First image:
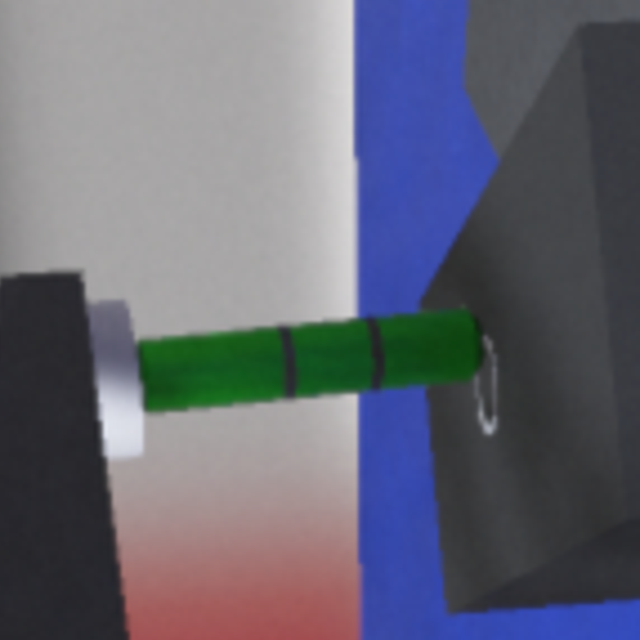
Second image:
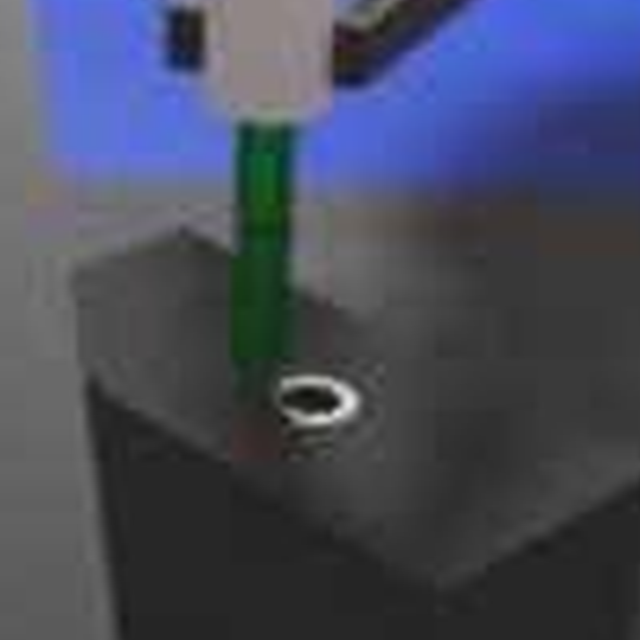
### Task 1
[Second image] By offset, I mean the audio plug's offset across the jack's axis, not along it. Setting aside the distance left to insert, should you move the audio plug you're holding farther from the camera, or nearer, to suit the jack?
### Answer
Nearer
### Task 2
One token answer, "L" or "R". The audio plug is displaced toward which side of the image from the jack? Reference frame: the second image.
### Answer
L
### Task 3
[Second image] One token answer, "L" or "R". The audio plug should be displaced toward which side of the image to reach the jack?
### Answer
R
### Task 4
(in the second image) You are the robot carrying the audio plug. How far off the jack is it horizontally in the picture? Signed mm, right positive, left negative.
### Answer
-6.0 mm
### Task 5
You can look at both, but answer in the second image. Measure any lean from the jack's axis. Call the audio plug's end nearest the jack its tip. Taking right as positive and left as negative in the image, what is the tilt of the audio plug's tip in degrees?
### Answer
2°
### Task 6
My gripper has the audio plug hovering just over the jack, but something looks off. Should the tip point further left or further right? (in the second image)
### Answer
Further left.
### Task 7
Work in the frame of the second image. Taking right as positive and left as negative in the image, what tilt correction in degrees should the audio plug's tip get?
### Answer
-2°
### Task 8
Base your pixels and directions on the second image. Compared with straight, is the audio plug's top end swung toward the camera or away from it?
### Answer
The top end is swung away from the camera.
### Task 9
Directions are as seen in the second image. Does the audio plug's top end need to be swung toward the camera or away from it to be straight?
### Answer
The top end needs to be swung toward the camera.
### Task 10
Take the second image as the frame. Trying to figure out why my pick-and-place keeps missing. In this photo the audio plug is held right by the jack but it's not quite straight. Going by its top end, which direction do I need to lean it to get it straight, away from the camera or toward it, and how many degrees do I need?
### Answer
Toward the camera, 5°
